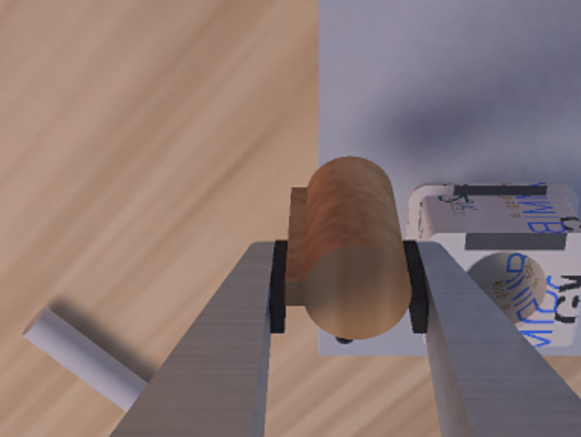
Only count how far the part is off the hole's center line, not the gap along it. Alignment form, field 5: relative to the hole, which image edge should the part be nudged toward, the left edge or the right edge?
Right edge
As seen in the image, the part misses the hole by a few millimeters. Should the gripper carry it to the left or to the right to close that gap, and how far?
To the right, 21.9 mm
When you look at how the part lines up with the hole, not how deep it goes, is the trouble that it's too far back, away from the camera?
No
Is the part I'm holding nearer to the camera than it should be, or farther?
It's nearer than it should be.
